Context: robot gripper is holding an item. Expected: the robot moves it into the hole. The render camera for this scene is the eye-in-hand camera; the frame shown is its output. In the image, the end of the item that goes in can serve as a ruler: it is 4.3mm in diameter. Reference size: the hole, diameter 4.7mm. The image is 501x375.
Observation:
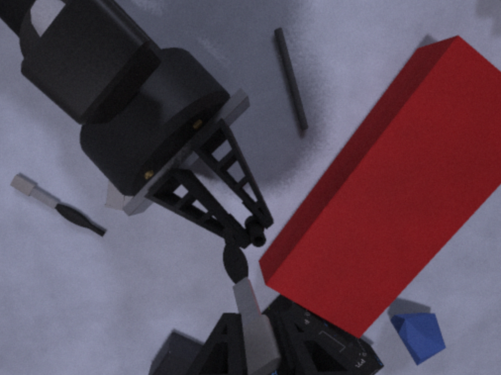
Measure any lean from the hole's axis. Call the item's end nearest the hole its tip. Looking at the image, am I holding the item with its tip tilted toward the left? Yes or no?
Yes

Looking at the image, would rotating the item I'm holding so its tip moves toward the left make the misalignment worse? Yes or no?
Yes

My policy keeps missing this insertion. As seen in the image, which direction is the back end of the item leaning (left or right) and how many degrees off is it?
Right, 5 degrees

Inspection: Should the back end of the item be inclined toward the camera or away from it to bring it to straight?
The back end should be inclined 5° toward the camera.

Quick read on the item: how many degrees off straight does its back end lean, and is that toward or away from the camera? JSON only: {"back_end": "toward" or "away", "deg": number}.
{"back_end": "away", "deg": 5}

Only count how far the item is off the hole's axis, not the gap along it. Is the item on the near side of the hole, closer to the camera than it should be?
Yes

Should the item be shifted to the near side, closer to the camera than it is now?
No

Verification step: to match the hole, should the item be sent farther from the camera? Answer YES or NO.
YES

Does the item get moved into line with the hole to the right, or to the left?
right

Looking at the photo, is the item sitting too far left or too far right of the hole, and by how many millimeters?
Too far left, 14.6 mm

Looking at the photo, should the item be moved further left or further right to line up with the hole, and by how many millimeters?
Further right, 14.6 mm
